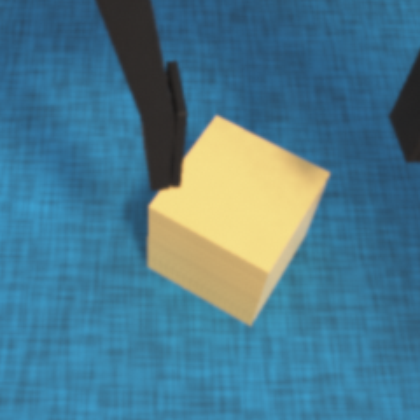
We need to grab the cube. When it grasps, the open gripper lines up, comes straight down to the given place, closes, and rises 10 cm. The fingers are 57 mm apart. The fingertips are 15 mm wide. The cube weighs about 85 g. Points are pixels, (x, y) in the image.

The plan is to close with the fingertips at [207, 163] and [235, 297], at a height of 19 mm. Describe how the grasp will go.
A finger hits the cube on the way in.
